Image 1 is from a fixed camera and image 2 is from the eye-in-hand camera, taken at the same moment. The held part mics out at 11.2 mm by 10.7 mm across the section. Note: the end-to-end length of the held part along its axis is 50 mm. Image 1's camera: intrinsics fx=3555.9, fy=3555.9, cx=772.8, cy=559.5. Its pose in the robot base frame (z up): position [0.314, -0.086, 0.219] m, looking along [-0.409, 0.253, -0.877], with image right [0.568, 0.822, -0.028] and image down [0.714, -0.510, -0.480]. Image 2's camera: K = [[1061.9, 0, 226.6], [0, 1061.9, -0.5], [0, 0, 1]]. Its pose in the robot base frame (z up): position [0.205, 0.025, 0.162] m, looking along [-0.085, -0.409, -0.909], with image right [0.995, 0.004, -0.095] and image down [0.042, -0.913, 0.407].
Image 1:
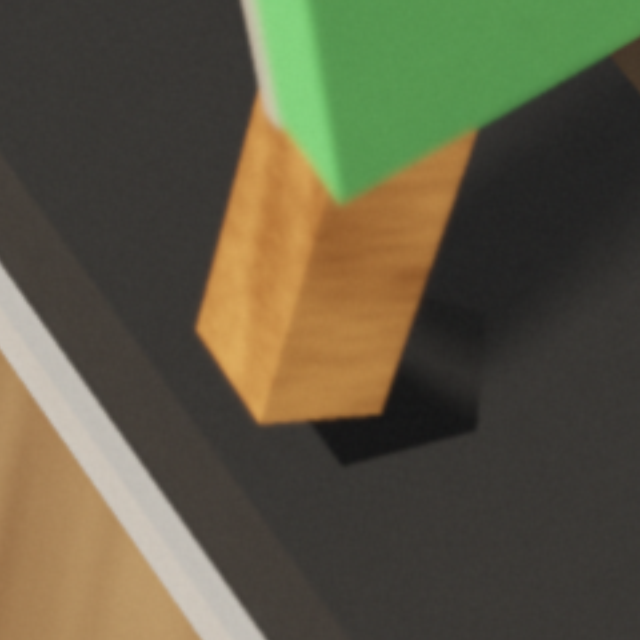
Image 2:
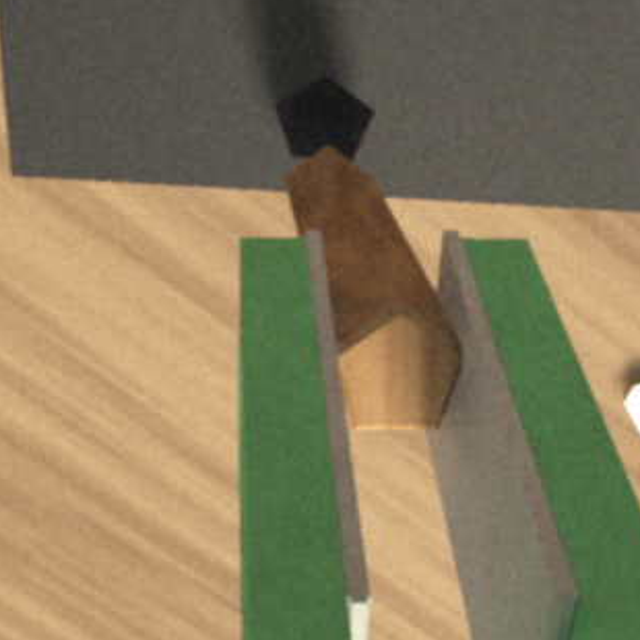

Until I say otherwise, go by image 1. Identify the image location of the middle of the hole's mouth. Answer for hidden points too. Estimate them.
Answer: (387, 371)
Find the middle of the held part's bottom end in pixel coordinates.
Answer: (299, 354)
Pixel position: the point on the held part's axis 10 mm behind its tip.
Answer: (331, 249)
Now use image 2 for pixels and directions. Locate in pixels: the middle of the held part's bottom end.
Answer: (326, 189)
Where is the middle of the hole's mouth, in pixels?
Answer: (323, 122)
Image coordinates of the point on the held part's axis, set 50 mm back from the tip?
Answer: (398, 375)
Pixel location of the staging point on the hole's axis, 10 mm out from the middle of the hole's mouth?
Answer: (322, 164)
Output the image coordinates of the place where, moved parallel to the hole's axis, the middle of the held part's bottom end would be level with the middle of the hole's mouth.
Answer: (327, 156)
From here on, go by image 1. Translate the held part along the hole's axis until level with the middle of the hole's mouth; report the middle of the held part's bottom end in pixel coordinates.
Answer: (317, 423)
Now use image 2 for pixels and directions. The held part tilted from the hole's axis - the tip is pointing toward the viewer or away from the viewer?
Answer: away
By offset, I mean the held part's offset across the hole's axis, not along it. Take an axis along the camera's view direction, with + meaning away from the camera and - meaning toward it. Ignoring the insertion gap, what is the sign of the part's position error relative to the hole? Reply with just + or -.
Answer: +
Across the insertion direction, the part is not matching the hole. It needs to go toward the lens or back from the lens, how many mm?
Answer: Toward the lens, 5.2 mm.
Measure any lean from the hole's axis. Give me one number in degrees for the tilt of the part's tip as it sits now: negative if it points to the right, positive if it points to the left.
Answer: +7°
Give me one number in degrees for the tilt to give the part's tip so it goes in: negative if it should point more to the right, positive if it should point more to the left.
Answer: -7°
